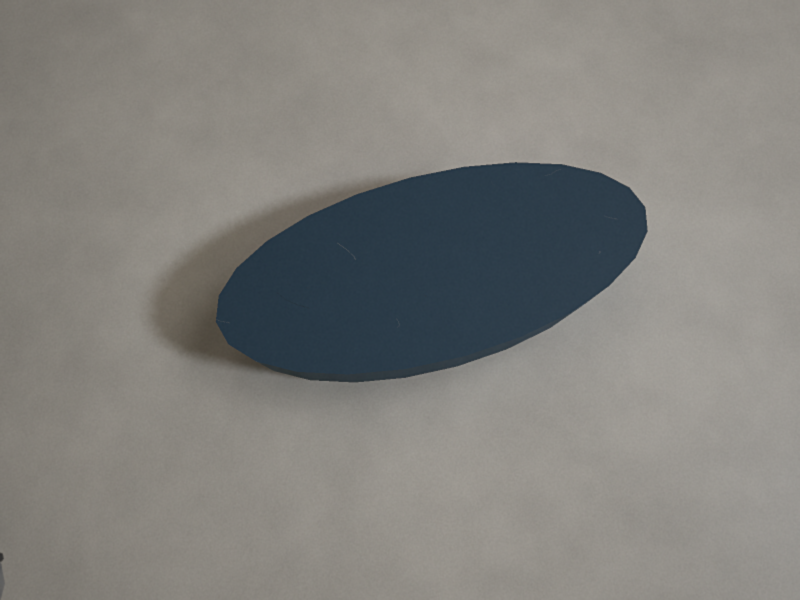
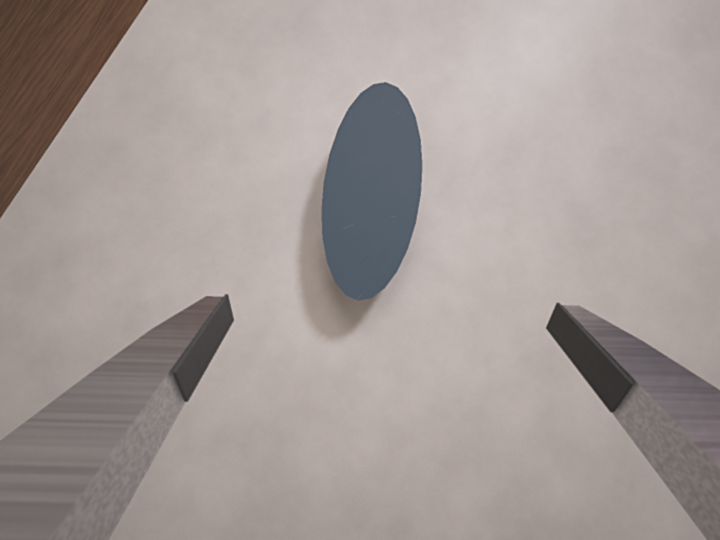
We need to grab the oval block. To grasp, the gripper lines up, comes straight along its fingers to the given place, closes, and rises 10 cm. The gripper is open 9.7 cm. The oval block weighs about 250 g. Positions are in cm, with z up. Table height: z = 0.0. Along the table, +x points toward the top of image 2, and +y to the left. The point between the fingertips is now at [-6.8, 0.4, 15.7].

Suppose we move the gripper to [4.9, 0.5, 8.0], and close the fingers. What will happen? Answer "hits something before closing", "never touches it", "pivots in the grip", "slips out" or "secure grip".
never touches it

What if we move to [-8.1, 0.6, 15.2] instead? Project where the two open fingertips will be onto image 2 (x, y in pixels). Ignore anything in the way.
[232, 348] and [537, 355]

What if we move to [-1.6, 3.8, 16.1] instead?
[120, 137] and [440, 145]
